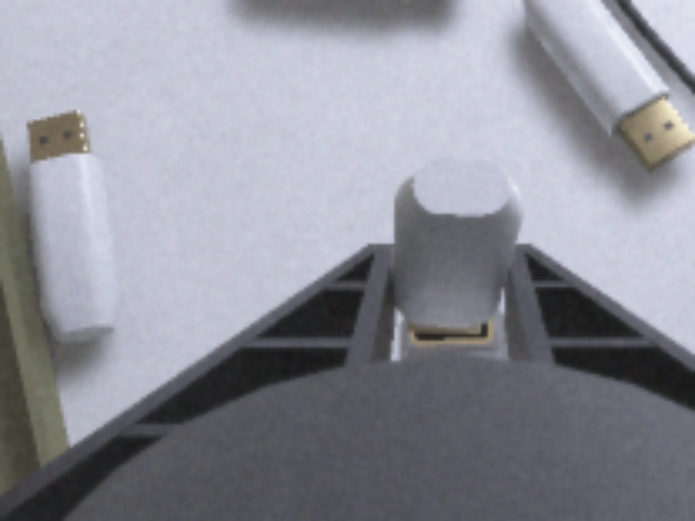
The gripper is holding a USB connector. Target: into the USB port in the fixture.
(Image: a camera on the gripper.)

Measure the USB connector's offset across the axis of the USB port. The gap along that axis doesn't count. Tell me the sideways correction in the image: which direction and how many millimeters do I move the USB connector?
Right, 1.1 mm
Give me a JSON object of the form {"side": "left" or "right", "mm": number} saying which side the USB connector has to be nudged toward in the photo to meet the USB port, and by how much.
{"side": "right", "mm": 1.1}
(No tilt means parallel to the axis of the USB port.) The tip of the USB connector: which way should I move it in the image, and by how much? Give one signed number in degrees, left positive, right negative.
-6°
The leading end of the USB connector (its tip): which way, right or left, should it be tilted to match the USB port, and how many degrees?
Right, 6°
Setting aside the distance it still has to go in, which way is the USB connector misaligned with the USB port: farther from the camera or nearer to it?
Nearer
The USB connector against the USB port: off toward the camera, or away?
toward the camera
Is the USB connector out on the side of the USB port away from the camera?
No
